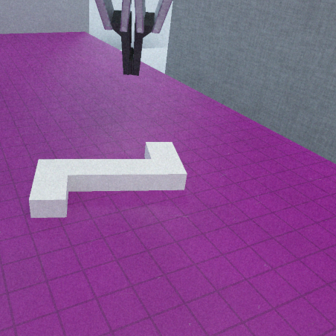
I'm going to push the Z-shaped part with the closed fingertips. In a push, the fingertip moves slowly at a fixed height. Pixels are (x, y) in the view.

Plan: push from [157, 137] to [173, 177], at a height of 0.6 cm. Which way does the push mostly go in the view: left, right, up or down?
down

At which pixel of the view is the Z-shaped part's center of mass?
[111, 174]

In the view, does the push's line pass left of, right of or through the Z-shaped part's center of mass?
Right of it

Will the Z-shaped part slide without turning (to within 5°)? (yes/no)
no
